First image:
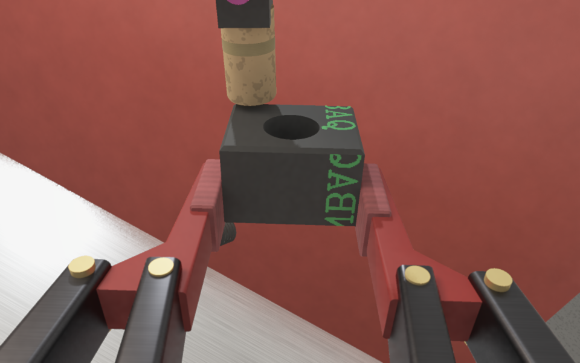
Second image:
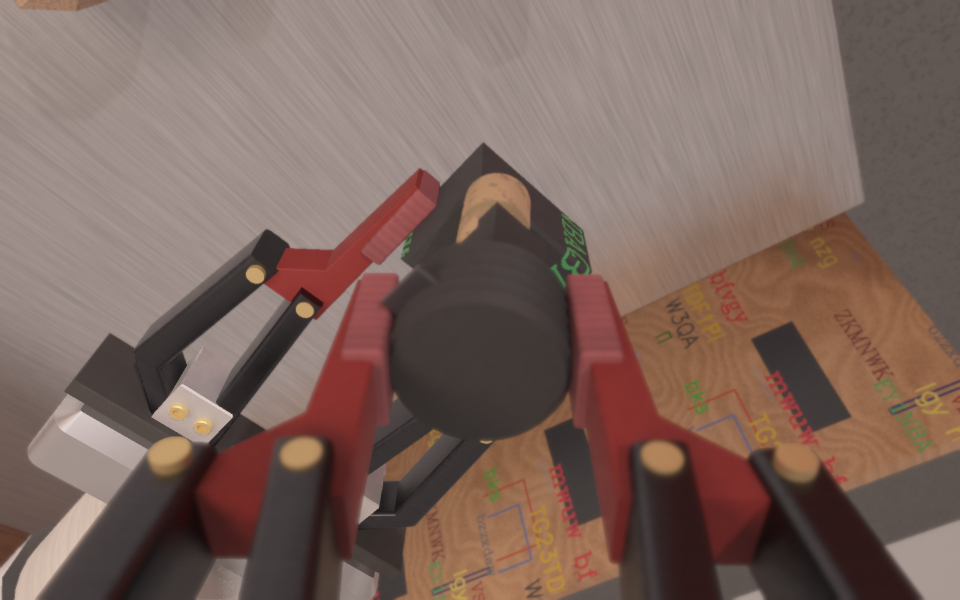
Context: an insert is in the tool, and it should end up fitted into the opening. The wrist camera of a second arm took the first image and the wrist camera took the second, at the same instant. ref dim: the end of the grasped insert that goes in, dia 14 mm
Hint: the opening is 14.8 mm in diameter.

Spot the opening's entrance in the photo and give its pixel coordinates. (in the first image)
(291, 126)

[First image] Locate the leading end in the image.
(251, 95)

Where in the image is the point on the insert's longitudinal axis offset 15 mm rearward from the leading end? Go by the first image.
(248, 43)

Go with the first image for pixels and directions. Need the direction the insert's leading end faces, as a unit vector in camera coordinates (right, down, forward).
[0.02, 0.82, 0.57]

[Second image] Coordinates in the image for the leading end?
(497, 202)

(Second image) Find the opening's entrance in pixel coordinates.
(490, 271)

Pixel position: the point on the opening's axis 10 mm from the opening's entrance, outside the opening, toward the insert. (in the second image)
(490, 294)

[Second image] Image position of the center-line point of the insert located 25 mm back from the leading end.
(490, 260)

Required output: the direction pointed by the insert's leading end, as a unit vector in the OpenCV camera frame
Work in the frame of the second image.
[0.08, -0.54, 0.84]

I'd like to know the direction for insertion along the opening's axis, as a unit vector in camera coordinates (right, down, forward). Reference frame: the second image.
[0.03, -0.54, 0.84]

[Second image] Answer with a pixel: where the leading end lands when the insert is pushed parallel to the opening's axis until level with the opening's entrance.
(497, 197)

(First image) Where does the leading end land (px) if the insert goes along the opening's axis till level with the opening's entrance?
(252, 103)

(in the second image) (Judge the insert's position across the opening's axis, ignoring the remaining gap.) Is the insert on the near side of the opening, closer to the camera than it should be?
Yes

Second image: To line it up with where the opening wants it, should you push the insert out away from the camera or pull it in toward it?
Push out

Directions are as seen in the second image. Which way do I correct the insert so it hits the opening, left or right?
left

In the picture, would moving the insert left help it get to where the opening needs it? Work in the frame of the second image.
Yes

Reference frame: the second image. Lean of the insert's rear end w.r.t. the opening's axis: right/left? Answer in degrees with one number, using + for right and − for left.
-3

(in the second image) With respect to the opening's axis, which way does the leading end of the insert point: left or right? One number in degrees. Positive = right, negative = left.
3
